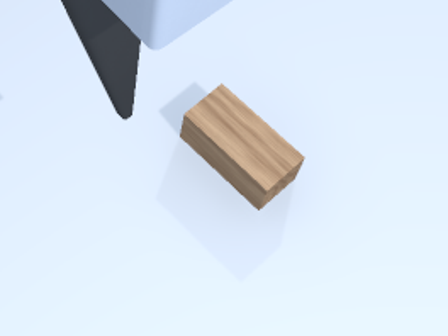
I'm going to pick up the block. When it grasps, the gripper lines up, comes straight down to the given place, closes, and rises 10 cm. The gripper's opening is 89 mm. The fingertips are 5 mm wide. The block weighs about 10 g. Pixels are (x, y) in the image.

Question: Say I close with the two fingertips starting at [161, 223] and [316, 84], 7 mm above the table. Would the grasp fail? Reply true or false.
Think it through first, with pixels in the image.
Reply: Way in: clear.
The fingers overlap it by 12 mm from their tips.
Width at the pads: 20 mm
Once gripped, the pads press on it head-on.
Weight: about 10 g
Center of mass: [240, 146], 1 mm horizontally from the middle of where it's gripped
The pads can hold that.
Answer: false
